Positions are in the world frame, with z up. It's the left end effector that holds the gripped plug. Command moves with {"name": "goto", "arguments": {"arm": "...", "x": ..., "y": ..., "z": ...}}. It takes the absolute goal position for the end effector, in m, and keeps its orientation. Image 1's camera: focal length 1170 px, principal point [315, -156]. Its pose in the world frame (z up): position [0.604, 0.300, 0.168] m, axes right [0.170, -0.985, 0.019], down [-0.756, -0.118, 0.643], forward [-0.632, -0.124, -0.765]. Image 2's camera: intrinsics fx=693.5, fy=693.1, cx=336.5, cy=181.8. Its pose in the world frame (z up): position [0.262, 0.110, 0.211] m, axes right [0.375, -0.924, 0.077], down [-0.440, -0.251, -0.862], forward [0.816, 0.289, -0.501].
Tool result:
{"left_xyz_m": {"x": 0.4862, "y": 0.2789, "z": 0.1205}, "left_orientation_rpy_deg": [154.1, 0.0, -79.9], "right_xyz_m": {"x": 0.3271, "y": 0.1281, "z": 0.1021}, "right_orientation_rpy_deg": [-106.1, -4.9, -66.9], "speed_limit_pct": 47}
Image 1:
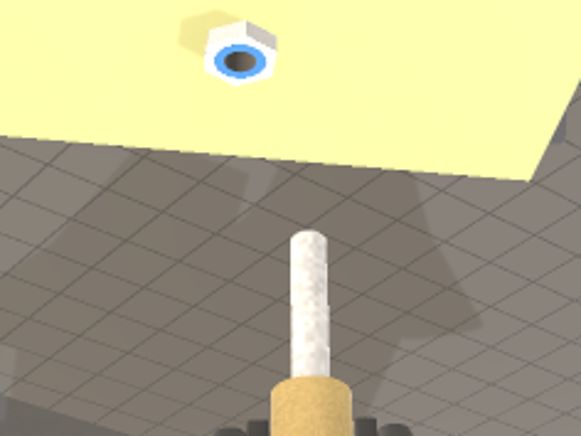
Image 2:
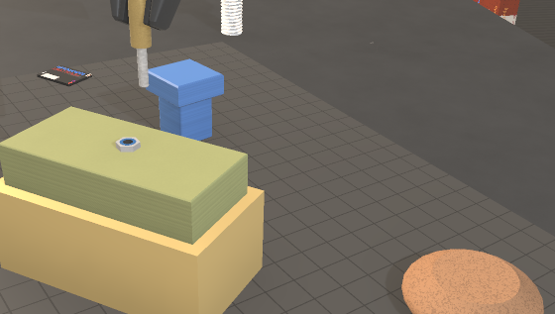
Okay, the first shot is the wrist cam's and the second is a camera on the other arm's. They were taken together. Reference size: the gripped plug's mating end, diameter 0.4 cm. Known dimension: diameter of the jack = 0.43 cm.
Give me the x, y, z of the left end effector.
{"x": 0.4862, "y": 0.2789, "z": 0.1205}
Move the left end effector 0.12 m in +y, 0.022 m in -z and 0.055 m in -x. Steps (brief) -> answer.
Now at {"x": 0.4862, "y": 0.2789, "z": 0.1205}
Move by {"x": -0.0550, "y": 0.1200, "z": -0.0220}
x: 0.4862 - 0.0550 = 0.4312
y: 0.2789 + 0.1200 = 0.3989
z: 0.1205 - 0.0220 = 0.0985
So: {"name": "goto", "arguments": {"arm": "left", "x": 0.4312, "y": 0.3989, "z": 0.0985}}
